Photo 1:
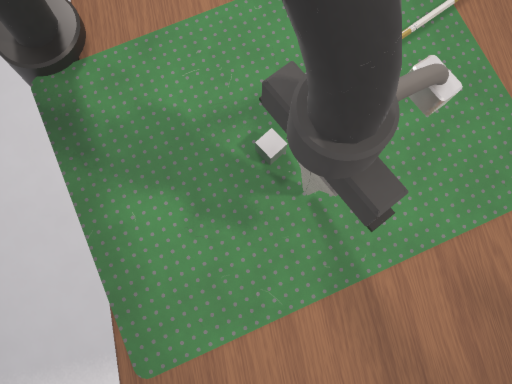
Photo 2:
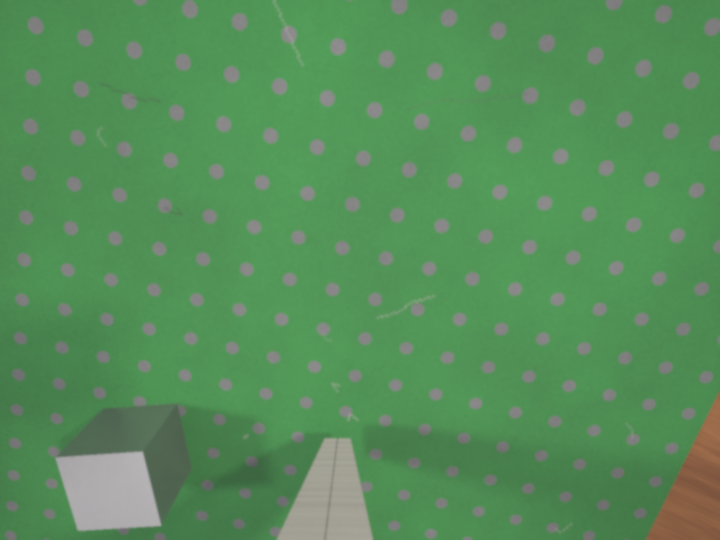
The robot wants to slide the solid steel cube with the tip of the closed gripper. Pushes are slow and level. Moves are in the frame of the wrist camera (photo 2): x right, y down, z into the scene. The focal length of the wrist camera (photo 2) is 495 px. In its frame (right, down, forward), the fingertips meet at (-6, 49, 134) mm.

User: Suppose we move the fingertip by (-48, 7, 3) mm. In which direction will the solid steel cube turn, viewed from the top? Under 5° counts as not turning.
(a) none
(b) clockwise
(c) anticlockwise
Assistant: b

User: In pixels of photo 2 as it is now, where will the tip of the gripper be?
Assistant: (165, 473)

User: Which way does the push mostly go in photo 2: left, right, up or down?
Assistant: left

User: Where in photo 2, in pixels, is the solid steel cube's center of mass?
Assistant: (130, 463)

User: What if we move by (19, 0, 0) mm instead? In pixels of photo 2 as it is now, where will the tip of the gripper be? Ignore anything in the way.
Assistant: (407, 451)

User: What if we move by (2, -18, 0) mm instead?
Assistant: (344, 384)

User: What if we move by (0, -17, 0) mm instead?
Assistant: (338, 390)
